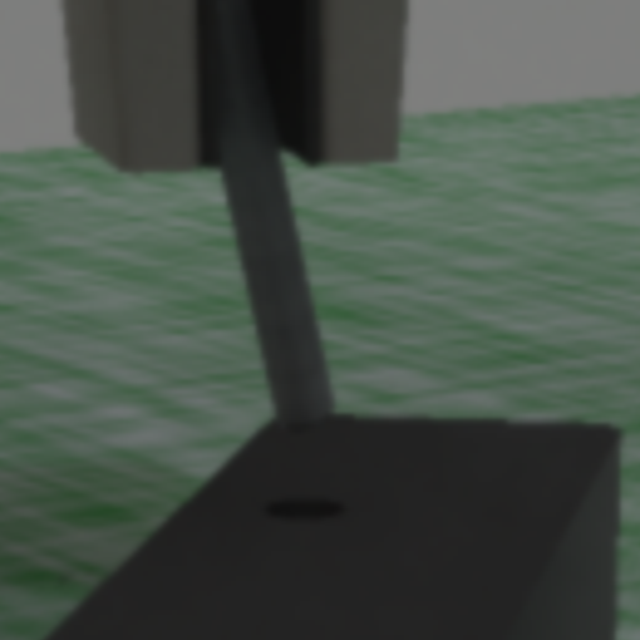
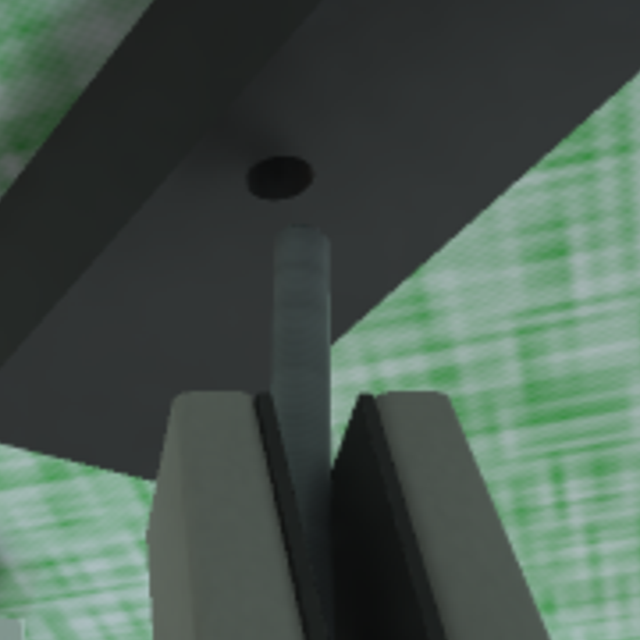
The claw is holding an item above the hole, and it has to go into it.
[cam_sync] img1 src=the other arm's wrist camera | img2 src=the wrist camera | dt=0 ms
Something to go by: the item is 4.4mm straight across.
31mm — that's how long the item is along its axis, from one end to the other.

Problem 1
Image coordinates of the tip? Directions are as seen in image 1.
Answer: (308, 422)
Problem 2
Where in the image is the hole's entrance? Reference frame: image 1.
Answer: (304, 509)
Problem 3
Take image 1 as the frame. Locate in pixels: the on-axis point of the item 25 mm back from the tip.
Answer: (231, 75)
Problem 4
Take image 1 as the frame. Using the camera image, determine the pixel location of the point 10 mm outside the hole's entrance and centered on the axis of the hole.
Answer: (303, 369)
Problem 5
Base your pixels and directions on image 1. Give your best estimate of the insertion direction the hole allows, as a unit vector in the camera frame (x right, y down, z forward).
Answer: [0.01, 0.93, 0.37]
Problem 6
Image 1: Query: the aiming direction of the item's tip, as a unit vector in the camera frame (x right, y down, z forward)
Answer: [0.21, 0.85, 0.48]
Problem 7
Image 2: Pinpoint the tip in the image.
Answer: (301, 234)
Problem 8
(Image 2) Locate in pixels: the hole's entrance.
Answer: (279, 178)
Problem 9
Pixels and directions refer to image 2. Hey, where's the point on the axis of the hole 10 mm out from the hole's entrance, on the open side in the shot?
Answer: (307, 277)
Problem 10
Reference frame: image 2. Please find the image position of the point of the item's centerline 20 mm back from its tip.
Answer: (300, 477)
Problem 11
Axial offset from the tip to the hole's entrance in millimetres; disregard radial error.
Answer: 6.2 mm
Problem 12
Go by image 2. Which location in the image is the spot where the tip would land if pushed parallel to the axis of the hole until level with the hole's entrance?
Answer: (284, 175)
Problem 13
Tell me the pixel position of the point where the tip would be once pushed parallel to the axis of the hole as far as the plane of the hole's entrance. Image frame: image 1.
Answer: (308, 507)
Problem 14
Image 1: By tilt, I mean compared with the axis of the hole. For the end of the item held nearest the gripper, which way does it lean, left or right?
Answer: left
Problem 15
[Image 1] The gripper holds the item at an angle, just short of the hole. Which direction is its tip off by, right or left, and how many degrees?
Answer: Right, 11 degrees
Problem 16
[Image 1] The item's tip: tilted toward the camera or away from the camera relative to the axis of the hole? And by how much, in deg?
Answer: away, 8°
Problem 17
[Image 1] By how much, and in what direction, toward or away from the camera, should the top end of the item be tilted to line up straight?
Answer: 8° away from the camera
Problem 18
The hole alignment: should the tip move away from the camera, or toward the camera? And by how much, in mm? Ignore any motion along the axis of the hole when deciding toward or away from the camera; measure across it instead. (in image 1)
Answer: toward, 0.5 mm
